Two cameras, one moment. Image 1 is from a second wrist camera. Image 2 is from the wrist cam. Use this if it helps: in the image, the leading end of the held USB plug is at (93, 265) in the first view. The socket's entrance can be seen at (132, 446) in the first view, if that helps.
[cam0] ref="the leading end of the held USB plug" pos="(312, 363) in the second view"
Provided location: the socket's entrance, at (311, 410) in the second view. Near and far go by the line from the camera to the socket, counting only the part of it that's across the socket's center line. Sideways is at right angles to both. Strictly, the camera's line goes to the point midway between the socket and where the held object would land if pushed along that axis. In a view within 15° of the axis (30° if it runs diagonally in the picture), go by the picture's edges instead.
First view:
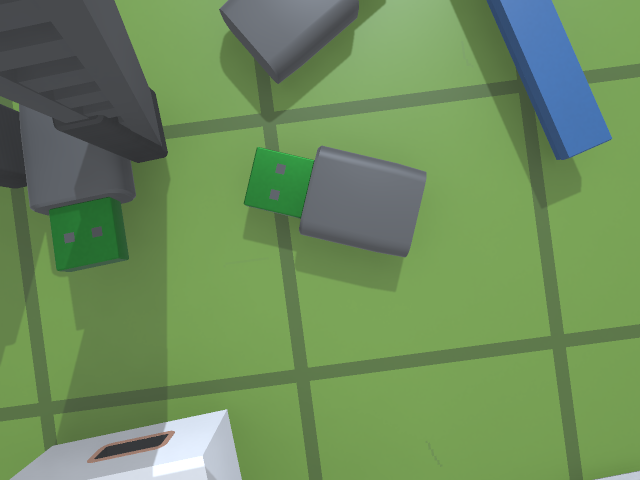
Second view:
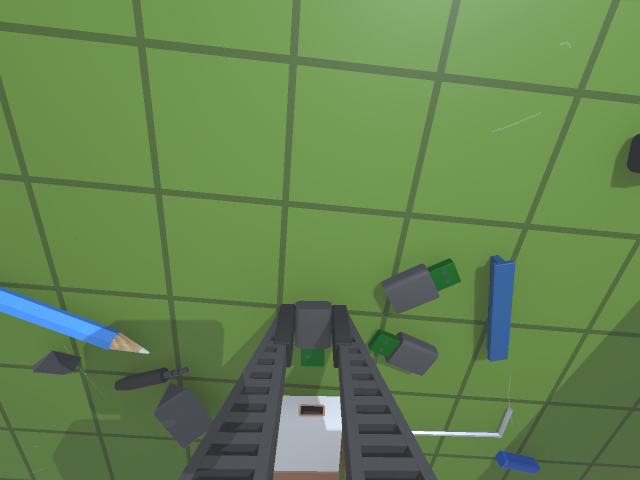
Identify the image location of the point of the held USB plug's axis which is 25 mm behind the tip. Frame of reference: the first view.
(76, 141)

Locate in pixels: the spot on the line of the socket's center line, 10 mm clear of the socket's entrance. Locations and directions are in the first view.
(121, 395)

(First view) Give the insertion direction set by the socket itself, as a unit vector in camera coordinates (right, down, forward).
[0.20, 0.98, 0.00]

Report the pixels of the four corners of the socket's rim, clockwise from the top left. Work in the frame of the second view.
(301, 406), (323, 406), (323, 414), (300, 414)

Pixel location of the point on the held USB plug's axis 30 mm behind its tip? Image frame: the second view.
(313, 312)

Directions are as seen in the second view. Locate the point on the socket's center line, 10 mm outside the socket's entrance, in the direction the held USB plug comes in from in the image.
(312, 397)

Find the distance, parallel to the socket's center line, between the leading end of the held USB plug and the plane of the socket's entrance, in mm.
35.3 mm

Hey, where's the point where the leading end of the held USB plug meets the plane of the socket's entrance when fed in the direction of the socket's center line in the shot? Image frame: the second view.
(311, 410)

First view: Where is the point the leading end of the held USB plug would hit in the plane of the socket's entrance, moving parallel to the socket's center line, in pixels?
(131, 446)

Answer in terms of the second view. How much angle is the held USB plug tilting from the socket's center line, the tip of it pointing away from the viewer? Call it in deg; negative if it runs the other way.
-7

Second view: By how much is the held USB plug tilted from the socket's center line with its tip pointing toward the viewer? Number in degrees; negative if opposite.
7

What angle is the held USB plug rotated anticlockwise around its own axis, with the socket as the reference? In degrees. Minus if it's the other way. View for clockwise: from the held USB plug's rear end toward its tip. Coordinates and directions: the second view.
0
